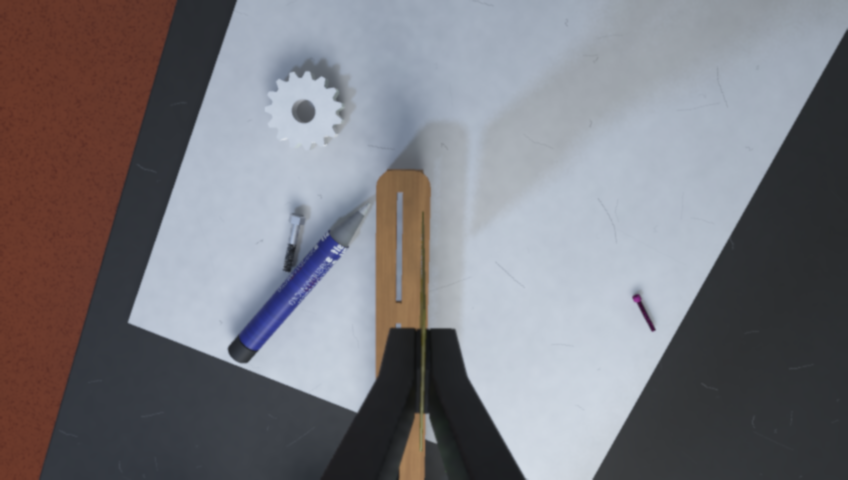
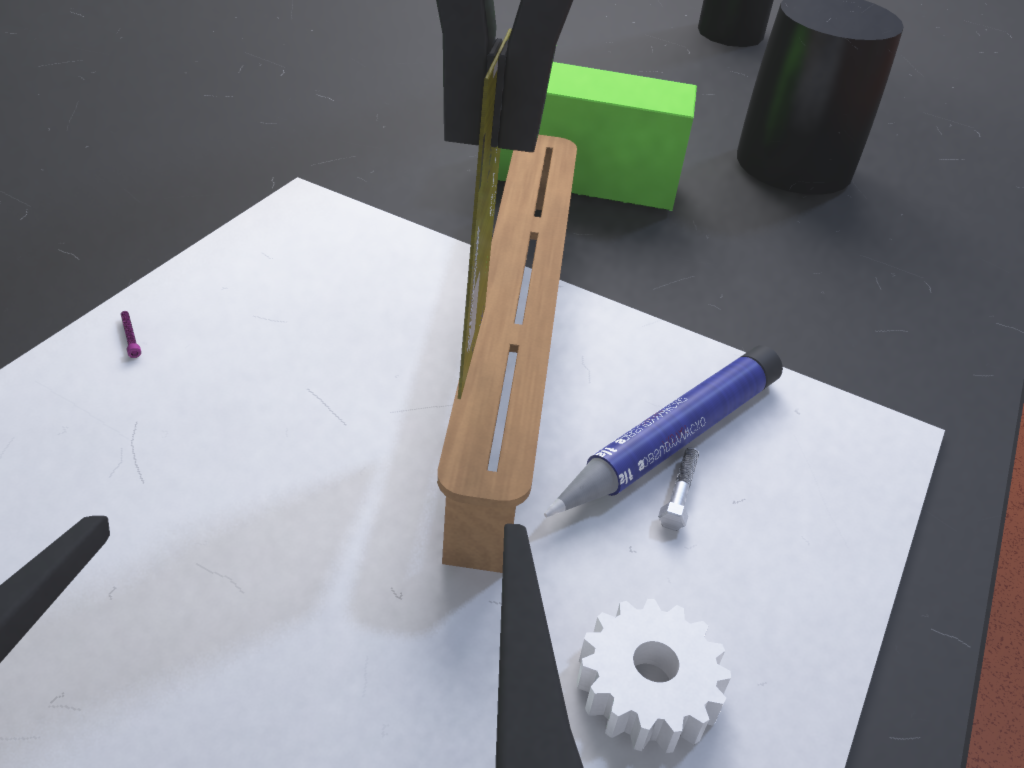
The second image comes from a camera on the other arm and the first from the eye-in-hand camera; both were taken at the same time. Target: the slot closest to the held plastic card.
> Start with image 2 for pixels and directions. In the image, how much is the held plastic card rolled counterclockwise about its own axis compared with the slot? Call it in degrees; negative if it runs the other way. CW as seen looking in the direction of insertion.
0
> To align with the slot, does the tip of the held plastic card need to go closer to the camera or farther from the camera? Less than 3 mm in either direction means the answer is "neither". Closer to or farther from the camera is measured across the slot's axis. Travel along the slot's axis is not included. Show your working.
Image 2: tip at (472, 350), slot at (503, 403)
Image 1: tip at (421, 266), slot at (399, 248)
Let g be the gap along the axis, d the offset away from image 2's camera, and s the offset to the right in image 2
s ≈ -10.8 mm
In image 2 it looks 14.4 mm out along the axis: 0.73 g + 0.68 d + 0.02 s = 14.4
In image 1 it looks 6.2 mm out along the axis: 0.24 g + 0.95 d + 0.22 s = 6.2
Solving: g = 15.2 mm, d = 5.2 mm
So: Closer
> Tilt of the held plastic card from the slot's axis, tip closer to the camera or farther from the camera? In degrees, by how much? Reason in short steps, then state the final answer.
If it were straight, the held plastic card would be seen about 50° from end-on
It's seen about 60° from end-on
Its tail end leans 60 - 50 = 10° farther from the camera, so its tip points closer to the camera
So: 10° closer
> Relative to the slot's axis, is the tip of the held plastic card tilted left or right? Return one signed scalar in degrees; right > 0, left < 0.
-1
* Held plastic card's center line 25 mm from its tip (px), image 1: (421, 291)
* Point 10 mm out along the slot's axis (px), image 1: (398, 253)
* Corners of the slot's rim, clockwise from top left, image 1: (397, 192), (402, 192), (401, 302), (395, 302)
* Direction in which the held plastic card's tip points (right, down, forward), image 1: [0.00, -0.36, 0.93]
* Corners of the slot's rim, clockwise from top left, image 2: (510, 344), (518, 345), (496, 471), (487, 469)
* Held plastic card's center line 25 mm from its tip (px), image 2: (479, 273)
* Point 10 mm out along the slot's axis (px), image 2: (506, 378)
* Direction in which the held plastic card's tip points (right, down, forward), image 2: [-0.10, 0.84, 0.53]
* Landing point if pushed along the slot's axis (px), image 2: (469, 388)
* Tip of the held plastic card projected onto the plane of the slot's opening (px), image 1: (421, 257)
